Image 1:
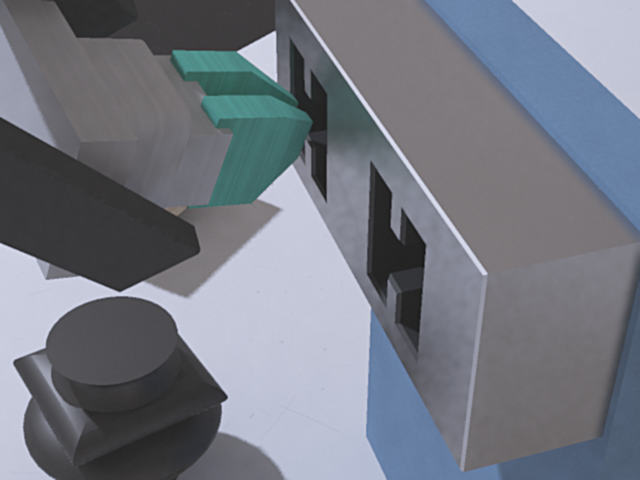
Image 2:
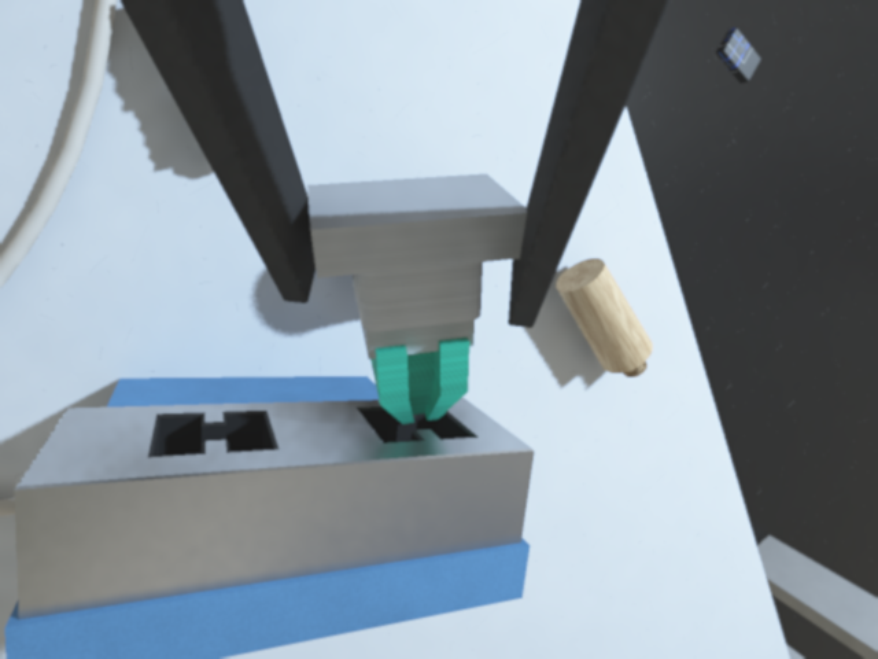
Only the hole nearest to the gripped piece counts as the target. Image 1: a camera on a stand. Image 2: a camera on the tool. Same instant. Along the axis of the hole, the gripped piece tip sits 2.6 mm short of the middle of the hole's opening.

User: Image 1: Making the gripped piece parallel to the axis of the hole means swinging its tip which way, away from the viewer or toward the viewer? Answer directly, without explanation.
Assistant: Toward

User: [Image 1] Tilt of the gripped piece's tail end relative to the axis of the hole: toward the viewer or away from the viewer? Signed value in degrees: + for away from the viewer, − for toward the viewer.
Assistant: -20.0
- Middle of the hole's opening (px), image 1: (307, 119)

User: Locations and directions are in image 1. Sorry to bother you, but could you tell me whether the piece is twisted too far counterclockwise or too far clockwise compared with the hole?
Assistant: Clockwise

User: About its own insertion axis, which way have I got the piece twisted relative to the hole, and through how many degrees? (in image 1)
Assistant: Clockwise, through 9.1 degrees.
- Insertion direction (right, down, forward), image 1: [0.95, -0.18, 0.25]
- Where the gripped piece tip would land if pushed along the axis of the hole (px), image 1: (306, 124)
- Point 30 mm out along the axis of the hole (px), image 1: (170, 142)
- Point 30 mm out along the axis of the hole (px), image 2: (425, 315)
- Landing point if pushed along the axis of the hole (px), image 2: (416, 418)
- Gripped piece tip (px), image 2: (417, 410)
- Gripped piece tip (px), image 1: (294, 126)

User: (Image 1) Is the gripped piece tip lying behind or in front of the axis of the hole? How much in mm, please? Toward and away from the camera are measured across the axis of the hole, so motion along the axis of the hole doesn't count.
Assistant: Behind, 2.2 mm

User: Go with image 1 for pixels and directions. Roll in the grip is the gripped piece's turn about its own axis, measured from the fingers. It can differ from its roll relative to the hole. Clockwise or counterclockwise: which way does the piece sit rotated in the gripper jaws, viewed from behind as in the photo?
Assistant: Counterclockwise

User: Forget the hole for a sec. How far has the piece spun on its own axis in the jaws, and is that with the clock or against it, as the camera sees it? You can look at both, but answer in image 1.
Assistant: 17.7 degrees against the clock

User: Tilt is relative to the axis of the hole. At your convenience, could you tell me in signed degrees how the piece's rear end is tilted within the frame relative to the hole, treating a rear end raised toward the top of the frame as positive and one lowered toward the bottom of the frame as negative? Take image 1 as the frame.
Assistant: +6.4°
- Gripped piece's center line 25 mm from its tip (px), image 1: (192, 129)

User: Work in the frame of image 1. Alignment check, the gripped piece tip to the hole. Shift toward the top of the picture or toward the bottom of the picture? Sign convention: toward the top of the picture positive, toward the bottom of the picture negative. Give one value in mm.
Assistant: +1.0

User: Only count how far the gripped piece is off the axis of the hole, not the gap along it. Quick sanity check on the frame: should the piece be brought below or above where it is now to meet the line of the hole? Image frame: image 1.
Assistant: Above
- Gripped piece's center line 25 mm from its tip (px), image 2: (415, 333)
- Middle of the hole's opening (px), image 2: (414, 421)
